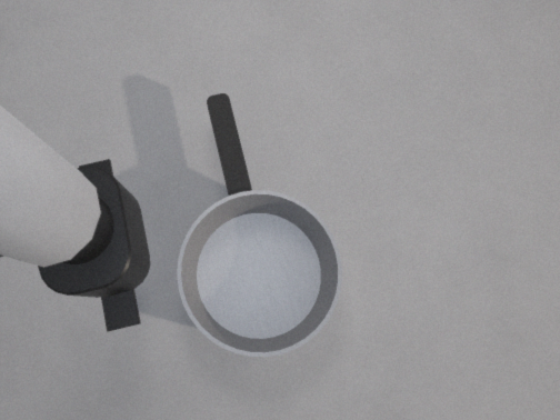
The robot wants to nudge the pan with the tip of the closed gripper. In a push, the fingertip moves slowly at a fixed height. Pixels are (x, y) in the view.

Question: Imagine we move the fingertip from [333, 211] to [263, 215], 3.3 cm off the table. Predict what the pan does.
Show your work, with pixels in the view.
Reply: In the view, it goes mostly left.
The center of mass is at [257, 266].
The push's line passes above the center of mass.
Pushing left, above the center of mass, turns it counterclockwise.
Answer: It slides, and turns counterclockwise by about 25° (seen from above).
